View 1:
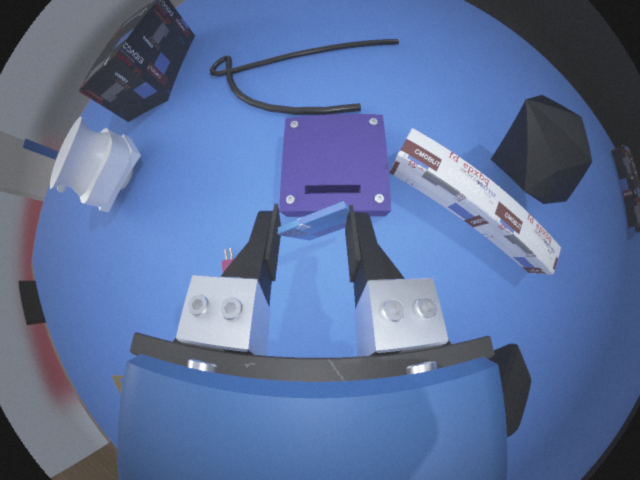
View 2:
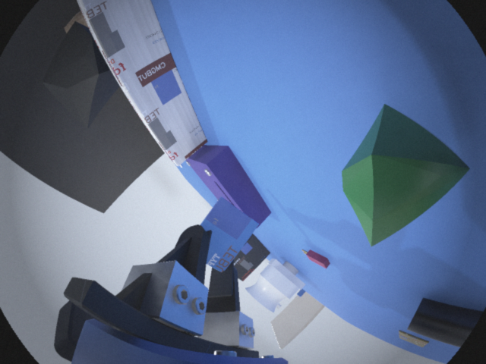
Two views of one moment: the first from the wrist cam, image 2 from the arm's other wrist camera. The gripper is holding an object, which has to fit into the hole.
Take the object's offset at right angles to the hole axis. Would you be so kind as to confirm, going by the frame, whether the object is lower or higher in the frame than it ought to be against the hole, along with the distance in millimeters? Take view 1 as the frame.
Lower, 19 mm
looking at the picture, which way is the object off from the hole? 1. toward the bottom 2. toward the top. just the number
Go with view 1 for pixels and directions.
1
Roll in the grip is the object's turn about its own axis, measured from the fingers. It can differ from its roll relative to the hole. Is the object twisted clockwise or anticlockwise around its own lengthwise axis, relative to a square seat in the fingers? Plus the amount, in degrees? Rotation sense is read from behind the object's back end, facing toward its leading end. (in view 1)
anticlockwise, 18°
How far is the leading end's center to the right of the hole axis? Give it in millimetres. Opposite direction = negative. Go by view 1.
+1
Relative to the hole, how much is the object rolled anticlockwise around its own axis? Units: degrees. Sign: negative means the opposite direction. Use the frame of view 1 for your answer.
+18
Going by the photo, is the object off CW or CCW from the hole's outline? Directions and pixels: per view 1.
It's off 18° CCW.
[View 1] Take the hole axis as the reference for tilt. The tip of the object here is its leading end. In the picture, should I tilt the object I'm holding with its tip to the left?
Yes
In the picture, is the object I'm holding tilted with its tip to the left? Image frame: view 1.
No
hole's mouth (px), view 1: (332, 188)
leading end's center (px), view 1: (334, 229)
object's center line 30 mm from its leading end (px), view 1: (310, 219)
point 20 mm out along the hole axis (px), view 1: (328, 173)
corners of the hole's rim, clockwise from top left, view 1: (304, 185), (360, 184), (360, 192), (304, 193)
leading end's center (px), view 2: (240, 210)
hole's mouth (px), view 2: (227, 197)
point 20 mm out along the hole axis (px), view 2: (202, 221)
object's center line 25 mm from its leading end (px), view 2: (211, 251)
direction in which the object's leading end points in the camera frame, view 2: [0.58, -0.79, 0.19]
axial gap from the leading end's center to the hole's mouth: 2 mm
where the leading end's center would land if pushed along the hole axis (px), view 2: (244, 207)
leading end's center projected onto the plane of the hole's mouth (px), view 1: (334, 230)
